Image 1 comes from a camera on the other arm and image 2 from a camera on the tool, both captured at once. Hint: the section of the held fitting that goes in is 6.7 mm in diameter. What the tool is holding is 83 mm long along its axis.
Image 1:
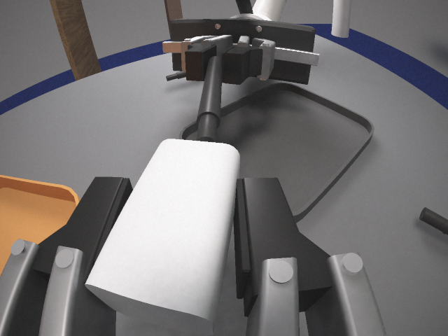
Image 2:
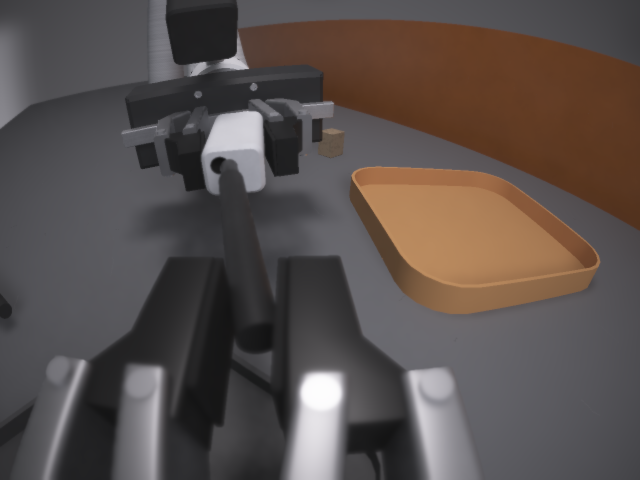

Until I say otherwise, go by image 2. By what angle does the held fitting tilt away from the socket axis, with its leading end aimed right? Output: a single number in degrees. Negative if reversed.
-7
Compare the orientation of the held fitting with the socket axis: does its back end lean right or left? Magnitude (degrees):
Right, 7°
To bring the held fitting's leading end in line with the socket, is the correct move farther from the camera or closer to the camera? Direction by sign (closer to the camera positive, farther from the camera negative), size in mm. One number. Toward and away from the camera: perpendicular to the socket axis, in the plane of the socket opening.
-3.0
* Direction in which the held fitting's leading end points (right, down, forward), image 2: [-0.27, -0.54, 0.80]
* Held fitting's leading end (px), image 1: (205, 144)
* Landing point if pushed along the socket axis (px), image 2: (230, 160)
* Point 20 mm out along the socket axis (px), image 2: (214, 190)
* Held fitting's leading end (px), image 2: (229, 166)
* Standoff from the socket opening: 5.6 mm
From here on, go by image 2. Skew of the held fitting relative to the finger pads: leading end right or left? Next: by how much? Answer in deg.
Left, 14°
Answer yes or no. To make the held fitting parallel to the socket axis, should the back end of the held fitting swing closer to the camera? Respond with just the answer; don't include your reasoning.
No
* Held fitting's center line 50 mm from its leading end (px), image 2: (240, 239)
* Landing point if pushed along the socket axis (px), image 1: (202, 154)
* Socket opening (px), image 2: (219, 165)
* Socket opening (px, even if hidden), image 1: (216, 160)
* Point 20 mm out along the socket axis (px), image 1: (225, 127)
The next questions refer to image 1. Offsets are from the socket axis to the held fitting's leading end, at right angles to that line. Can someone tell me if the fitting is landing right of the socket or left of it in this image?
It's landing left of it.
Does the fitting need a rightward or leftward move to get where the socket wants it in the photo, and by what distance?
Rightward, 4.7 mm
